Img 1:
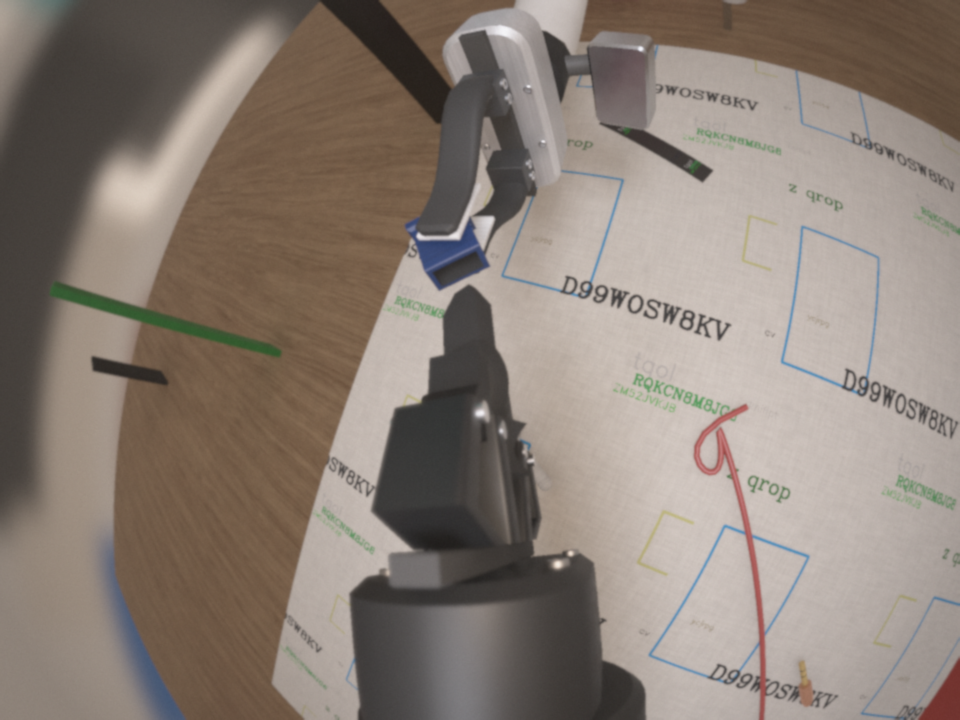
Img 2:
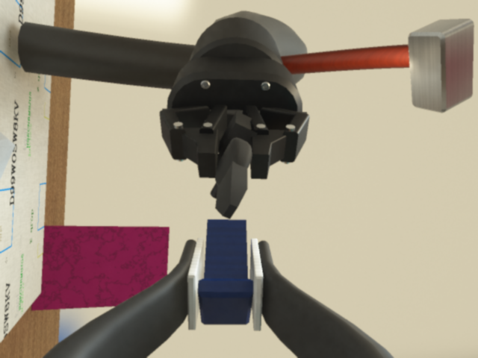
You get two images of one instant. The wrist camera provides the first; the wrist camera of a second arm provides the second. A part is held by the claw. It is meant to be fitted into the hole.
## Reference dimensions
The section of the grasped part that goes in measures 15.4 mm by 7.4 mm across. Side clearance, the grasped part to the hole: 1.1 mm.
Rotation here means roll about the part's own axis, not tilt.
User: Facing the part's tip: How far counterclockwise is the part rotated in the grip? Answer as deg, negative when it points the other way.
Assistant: -26
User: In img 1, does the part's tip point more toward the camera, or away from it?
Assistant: away
